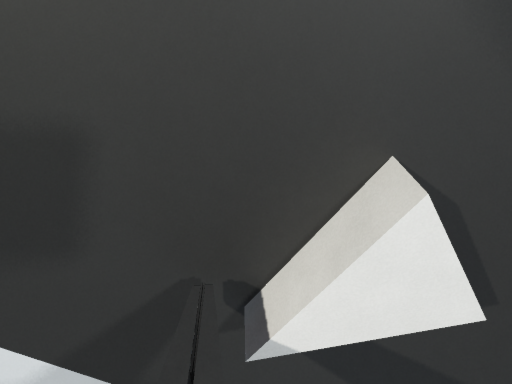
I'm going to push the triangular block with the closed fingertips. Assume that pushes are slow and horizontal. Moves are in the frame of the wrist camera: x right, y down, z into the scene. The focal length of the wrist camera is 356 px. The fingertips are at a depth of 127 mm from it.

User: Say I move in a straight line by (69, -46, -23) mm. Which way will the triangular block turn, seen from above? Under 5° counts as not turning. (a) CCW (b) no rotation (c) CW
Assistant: c

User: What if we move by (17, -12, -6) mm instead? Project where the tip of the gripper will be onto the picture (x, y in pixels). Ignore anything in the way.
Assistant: (251, 265)
